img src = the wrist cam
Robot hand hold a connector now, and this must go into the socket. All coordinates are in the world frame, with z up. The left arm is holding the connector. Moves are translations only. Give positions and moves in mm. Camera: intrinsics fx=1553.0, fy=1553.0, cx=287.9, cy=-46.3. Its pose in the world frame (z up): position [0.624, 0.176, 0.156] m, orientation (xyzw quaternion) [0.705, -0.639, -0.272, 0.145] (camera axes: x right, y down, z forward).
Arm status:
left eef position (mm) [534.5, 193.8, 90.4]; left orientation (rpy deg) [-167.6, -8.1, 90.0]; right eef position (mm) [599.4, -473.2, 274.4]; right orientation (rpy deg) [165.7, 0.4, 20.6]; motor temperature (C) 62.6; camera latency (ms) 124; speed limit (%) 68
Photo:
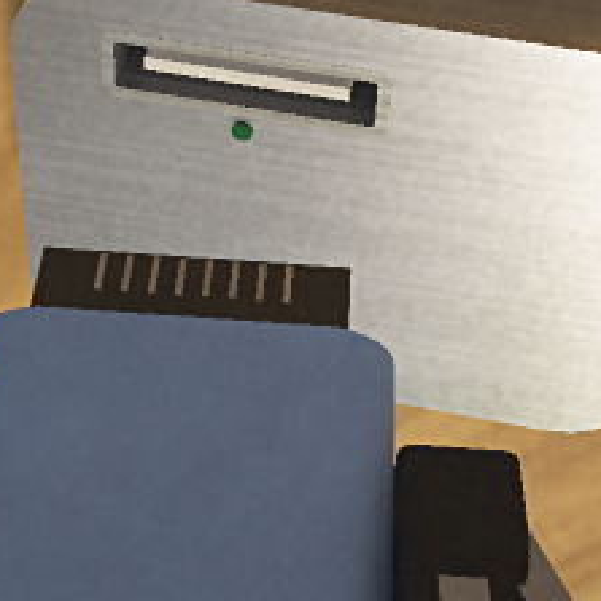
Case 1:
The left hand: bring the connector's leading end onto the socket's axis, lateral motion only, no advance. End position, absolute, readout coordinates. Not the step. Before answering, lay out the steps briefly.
Now at [534.5, 193.8, 90.4]
Move by [0.0, 1.6, 0.0]
x: 534.5 + 0.0 = 534.5
y: 193.8 + 1.6 = 195.4
z: 90.4 + 0.0 = 90.4
Answer: [534.5, 195.4, 90.4]
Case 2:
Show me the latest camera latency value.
124 ms
